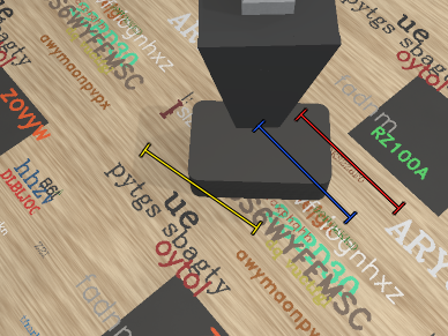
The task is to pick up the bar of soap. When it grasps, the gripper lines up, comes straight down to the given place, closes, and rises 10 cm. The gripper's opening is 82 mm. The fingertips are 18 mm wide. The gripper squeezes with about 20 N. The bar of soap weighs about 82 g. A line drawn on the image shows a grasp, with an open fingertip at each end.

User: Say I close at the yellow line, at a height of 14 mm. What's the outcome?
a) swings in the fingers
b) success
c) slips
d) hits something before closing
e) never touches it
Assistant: c
